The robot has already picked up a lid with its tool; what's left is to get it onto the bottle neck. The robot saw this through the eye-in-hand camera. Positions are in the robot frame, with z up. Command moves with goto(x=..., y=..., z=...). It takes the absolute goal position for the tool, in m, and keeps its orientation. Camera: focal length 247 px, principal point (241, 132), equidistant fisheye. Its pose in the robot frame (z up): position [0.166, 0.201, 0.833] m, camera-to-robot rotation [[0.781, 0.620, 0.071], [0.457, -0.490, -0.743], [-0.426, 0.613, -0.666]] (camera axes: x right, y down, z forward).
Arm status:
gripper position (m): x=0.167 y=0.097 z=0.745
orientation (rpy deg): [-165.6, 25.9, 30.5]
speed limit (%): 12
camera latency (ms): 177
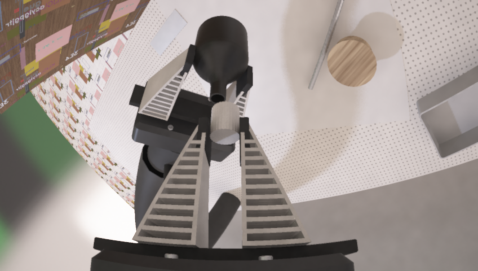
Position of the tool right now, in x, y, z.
x=0.167 y=0.097 z=0.745
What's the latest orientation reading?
[-165.6, 25.9, 30.5]
